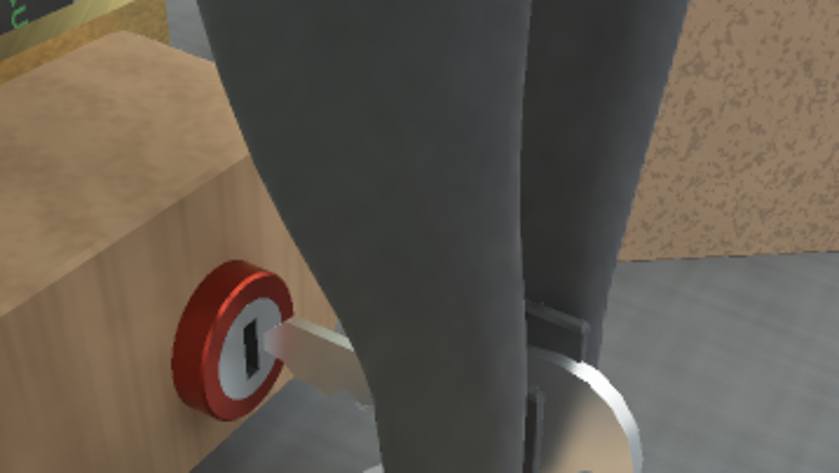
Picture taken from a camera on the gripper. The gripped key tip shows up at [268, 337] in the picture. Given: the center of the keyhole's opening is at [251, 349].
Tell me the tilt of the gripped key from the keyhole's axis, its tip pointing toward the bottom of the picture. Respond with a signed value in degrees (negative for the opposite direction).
0
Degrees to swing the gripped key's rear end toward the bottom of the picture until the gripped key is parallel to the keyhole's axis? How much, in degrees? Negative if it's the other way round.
0
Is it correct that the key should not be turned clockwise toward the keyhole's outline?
Yes
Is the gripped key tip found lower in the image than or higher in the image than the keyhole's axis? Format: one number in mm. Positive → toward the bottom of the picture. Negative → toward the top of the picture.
-2.3
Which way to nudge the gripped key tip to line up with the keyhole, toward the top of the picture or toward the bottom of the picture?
down
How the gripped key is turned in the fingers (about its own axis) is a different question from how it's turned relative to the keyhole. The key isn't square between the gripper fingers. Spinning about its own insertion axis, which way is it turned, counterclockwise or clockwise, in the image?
clockwise
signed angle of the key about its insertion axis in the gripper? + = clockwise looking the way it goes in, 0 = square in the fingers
+24°
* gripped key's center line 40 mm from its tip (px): [541, 456]
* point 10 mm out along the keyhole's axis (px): [315, 377]
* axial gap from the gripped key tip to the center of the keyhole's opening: 2.2 mm
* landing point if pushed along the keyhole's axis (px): [254, 331]
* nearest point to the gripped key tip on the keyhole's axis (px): [265, 355]
